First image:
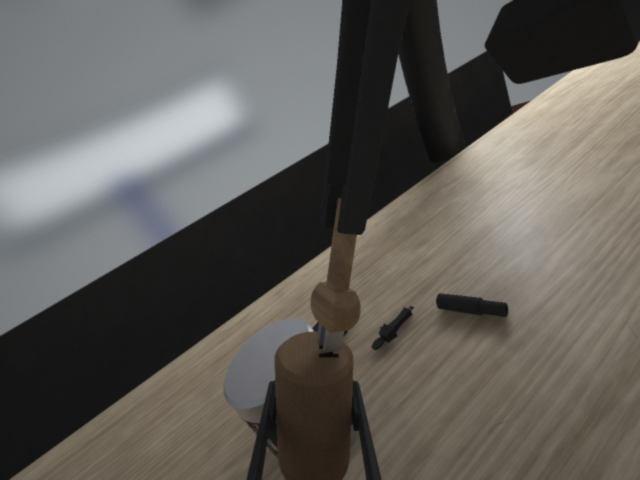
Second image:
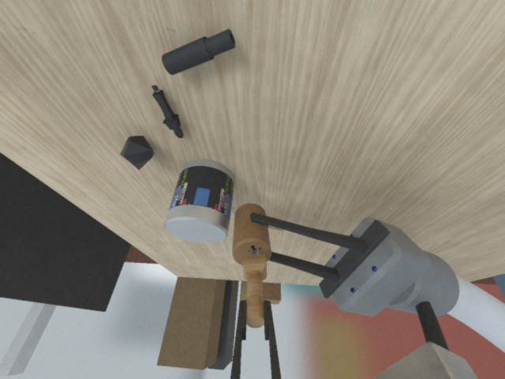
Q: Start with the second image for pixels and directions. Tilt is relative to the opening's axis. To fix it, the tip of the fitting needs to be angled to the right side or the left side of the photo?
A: It needs to be angled to the left side.
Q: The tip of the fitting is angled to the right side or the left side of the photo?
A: It is angled to the right side.
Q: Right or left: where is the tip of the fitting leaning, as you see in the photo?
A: right
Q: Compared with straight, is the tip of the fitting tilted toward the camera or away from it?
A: The tip is tilted 9° away from the camera.
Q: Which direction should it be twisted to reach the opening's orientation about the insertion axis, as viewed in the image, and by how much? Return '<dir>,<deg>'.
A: clockwise,27
